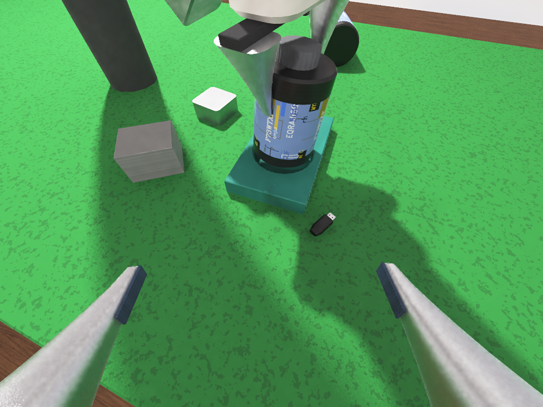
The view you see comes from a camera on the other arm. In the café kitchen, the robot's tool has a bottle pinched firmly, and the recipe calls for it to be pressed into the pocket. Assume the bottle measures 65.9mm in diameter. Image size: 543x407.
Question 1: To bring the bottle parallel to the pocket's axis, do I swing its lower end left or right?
right
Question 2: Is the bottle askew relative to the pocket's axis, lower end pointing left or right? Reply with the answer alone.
left
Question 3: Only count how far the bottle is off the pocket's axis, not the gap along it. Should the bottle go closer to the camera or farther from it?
Farther
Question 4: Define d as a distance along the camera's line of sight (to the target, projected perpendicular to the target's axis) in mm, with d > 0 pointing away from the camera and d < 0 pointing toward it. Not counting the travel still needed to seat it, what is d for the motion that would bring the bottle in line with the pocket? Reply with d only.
6
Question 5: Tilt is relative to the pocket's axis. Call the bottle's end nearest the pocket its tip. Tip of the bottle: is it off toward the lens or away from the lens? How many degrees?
Toward the lens, 2°
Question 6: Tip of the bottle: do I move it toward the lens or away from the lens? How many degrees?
Away from the lens, 2°
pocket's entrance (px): [283, 150]
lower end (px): [282, 147]
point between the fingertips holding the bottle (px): [292, 92]
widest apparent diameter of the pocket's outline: 59 px
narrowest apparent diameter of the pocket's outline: 41 px
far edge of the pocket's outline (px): [284, 131]
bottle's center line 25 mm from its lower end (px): [286, 128]
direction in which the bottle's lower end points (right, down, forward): [-0.09, 0.59, 0.81]
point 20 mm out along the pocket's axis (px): [284, 136]
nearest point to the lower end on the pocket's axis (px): [283, 144]
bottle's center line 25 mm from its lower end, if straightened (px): [283, 129]
